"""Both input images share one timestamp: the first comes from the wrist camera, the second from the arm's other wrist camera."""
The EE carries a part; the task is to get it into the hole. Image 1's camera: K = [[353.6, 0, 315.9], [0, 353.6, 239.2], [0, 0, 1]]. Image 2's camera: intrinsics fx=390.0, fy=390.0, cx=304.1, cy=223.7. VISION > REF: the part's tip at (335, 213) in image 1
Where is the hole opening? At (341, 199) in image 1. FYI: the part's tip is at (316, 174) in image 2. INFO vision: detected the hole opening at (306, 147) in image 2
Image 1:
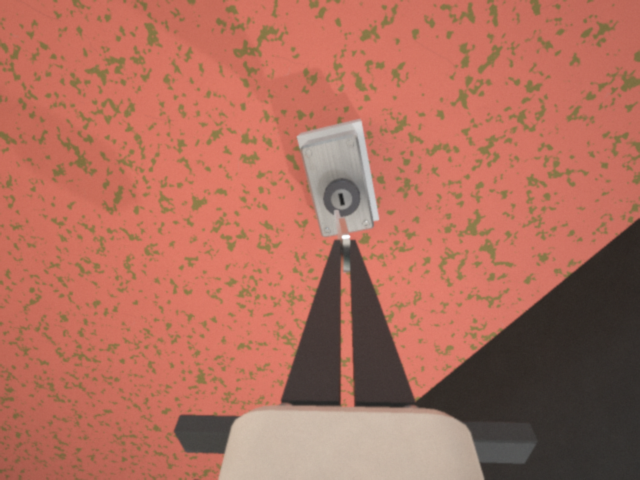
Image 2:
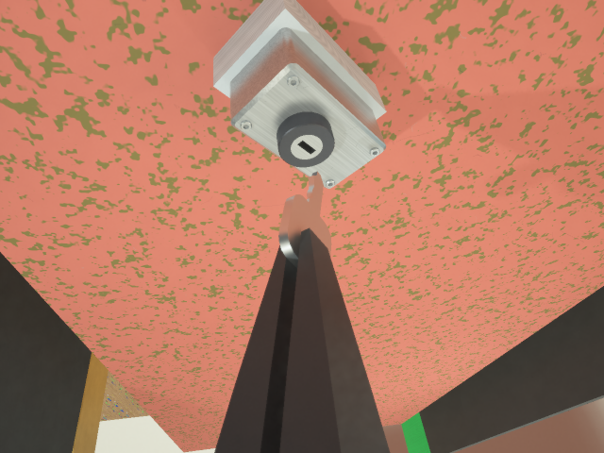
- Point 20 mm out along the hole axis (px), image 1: (340, 208)
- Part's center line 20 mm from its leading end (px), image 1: (340, 230)
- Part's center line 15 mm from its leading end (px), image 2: (312, 200)
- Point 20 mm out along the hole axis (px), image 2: (313, 180)
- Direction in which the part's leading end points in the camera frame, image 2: [0.11, -0.73, 0.67]
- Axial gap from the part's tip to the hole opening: 20 mm
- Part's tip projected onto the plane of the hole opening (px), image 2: (309, 140)
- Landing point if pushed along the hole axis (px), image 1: (337, 203)
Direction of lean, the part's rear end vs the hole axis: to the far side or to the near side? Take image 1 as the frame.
Far side
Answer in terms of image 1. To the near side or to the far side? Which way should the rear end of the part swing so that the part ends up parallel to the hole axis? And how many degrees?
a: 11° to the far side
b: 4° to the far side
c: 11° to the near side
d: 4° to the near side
c
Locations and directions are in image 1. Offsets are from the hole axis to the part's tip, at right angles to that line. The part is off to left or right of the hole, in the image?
Left
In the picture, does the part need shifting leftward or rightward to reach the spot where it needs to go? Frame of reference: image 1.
It needs shifting rightward.
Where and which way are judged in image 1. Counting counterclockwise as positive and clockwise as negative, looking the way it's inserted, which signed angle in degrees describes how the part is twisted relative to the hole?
-11°
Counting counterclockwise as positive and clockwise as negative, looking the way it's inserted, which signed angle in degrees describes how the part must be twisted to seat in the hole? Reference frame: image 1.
11°
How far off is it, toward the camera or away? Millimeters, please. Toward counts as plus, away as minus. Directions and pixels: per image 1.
-3 mm
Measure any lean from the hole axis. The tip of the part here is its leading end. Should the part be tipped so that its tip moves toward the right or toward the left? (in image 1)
Its tip should move toward the right.
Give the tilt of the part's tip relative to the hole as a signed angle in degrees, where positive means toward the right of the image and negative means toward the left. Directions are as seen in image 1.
-10°
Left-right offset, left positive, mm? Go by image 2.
-2 mm
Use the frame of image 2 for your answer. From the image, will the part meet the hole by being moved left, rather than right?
Yes
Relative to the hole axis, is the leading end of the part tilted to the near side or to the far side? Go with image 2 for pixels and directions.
Far side
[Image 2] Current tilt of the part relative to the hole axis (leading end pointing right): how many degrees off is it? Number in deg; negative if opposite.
13
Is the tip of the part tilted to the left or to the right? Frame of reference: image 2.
The tip is tilted to the right.
